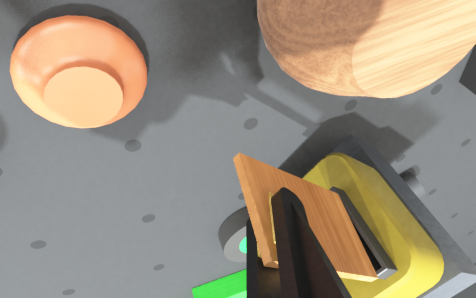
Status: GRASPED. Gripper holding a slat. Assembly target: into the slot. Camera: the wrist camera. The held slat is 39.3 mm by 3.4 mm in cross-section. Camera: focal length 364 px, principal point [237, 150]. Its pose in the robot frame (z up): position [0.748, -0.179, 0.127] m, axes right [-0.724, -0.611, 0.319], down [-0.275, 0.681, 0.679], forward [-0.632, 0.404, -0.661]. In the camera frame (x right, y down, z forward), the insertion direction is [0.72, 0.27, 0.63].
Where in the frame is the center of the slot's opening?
[351, 228]
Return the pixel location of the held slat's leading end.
[353, 234]
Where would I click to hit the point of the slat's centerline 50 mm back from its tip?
[277, 211]
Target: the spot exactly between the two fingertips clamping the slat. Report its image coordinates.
[273, 206]
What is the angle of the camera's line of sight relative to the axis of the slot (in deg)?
30.9°
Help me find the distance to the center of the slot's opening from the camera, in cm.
16.7 cm
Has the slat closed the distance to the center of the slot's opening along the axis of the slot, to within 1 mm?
yes
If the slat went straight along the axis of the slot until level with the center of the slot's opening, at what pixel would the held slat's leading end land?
[354, 234]
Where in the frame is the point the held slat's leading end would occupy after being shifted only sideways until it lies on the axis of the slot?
[350, 228]
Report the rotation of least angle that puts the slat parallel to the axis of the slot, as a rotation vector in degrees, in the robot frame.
[0, 0, 2]
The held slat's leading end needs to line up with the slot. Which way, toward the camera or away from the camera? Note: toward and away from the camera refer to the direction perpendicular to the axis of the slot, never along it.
away
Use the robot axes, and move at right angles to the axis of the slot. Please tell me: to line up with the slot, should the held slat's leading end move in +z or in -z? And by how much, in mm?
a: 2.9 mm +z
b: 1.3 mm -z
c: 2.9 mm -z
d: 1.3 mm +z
c
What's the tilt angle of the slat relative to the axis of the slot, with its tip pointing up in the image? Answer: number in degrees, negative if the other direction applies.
-1.5
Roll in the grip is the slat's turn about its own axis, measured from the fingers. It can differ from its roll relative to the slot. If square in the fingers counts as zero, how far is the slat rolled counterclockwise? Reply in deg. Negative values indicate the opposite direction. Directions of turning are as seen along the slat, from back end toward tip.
-7.3
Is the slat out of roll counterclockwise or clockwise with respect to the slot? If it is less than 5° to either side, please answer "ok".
clockwise
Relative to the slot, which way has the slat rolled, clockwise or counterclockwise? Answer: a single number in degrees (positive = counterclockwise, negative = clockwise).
-7.3
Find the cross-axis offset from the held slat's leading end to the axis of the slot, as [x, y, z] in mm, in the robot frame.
[0.0, -0.5, -2.9]
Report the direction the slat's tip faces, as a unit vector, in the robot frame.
[-1.00, 0.03, 0.01]
